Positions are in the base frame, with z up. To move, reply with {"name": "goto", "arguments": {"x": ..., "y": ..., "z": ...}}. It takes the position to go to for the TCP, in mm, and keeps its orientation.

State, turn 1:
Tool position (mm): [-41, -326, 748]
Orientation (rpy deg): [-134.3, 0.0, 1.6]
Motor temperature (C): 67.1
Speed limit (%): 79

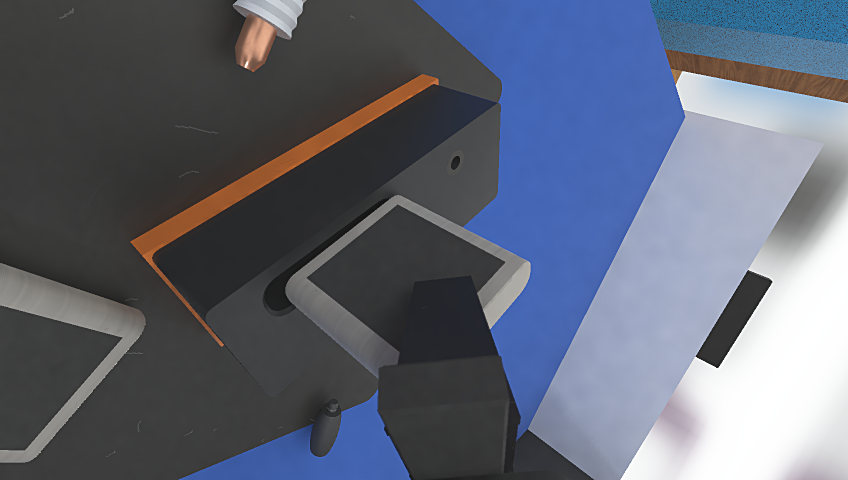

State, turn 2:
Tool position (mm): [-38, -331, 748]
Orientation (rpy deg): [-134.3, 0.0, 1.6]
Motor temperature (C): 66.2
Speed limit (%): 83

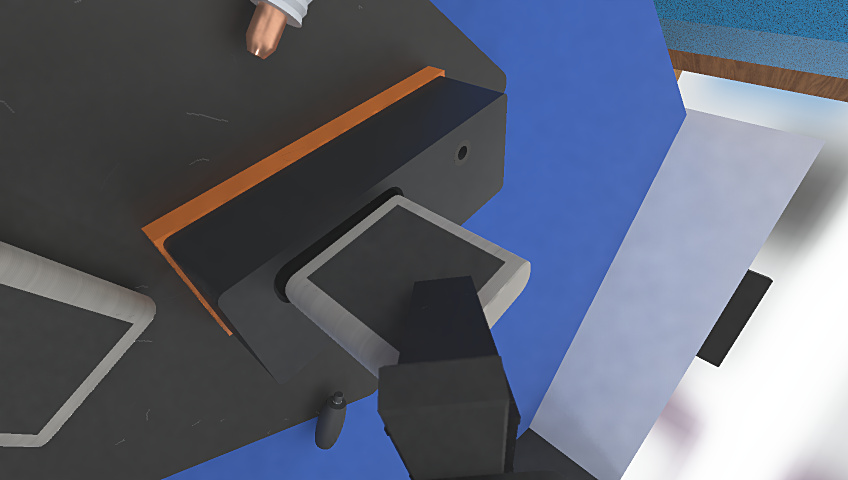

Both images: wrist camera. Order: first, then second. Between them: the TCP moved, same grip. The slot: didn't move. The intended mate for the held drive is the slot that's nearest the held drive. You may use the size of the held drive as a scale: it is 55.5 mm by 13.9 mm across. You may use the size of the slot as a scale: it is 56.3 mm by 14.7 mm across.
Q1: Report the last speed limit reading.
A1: 83%
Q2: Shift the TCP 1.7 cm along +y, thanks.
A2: {"name": "goto", "arguments": {"x": -38, "y": -314, "z": 748}}
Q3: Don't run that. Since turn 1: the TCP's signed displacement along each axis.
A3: [3, -5, 0]
